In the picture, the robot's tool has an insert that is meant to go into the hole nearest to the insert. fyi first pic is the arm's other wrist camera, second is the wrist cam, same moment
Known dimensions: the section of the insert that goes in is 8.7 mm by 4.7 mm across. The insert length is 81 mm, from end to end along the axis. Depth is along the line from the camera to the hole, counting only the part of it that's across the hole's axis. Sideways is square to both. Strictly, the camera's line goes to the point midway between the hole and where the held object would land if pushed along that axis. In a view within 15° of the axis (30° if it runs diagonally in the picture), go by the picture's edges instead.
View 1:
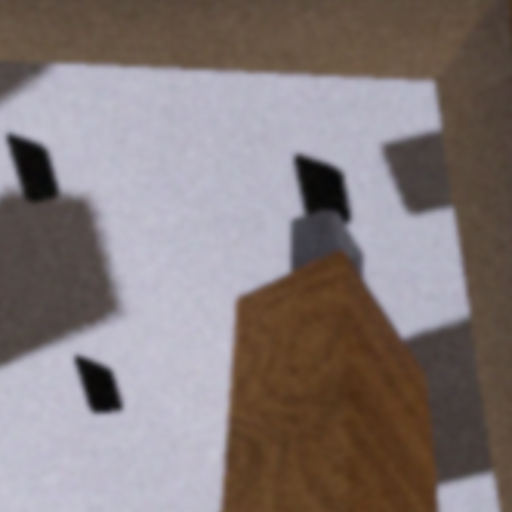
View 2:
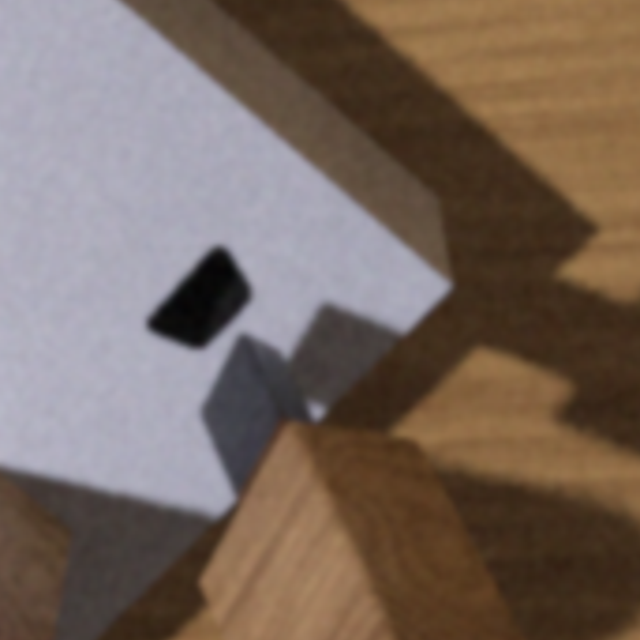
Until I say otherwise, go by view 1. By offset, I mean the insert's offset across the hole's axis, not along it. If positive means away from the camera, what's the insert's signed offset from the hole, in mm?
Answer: -2.9 mm
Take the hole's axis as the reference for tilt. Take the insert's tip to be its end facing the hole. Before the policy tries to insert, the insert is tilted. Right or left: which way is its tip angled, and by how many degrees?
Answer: Left, 19 degrees
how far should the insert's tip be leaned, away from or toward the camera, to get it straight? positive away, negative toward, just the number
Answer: -16°
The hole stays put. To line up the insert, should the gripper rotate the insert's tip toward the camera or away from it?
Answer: Rotate the tip 16° toward the camera.
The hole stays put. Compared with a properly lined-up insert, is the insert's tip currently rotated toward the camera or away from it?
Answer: The tip is rotated 16° away from the camera.
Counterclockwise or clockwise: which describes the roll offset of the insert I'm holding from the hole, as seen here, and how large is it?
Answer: Counterclockwise, 19°.
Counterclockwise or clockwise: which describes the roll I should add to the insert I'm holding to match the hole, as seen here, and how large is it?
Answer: Clockwise, 19°.
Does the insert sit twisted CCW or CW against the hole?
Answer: It sits twisted 19° CCW.
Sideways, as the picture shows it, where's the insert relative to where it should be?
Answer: Too far right
